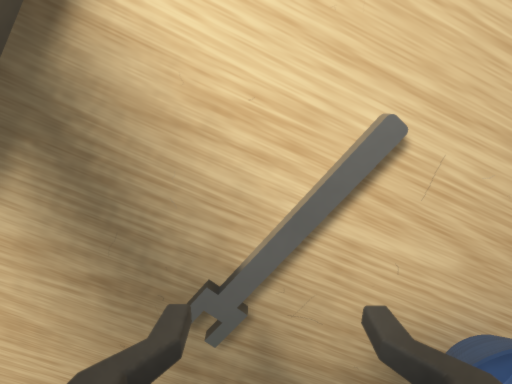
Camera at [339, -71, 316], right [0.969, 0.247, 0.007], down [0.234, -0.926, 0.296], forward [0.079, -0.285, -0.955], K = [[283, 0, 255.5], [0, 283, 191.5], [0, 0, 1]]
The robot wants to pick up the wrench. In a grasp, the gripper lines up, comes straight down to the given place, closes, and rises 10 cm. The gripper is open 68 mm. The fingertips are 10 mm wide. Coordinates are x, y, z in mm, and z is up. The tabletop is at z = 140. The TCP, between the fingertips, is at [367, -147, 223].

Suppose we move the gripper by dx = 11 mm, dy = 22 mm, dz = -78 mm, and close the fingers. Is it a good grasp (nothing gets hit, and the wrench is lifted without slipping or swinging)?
No.

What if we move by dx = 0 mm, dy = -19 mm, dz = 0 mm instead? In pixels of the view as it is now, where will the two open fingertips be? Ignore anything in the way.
[182, 351] and [345, 352]

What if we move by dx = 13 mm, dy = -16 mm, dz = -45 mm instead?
[224, 285] and [343, 286]
